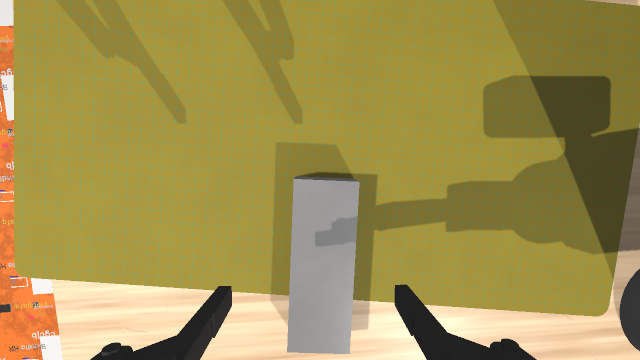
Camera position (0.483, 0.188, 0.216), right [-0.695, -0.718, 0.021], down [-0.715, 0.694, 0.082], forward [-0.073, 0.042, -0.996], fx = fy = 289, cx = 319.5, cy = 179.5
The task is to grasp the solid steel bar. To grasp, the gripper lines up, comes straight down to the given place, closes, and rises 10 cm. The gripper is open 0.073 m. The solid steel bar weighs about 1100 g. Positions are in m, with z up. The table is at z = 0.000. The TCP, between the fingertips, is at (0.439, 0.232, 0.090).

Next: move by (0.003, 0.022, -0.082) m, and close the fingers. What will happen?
A finger hits the solid steel bar on the way in.

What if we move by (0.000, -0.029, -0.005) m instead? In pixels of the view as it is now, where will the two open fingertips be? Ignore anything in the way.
(279, 248) and (436, 247)
